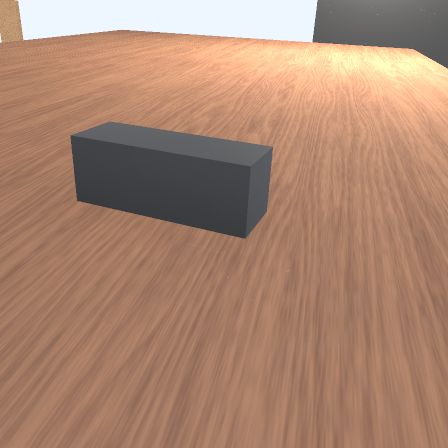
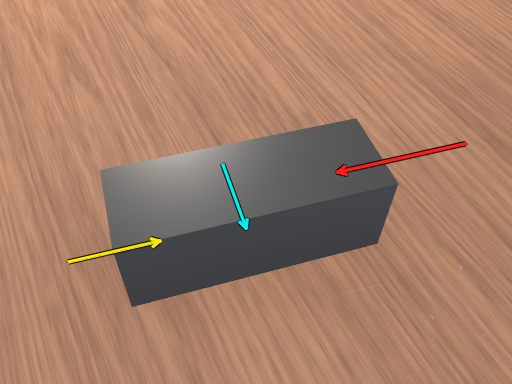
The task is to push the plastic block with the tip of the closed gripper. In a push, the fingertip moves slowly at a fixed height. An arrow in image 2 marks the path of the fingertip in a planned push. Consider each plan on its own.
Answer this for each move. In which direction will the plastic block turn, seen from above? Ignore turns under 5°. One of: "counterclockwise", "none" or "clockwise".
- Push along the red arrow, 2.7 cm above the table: none
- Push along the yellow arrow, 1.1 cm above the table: none
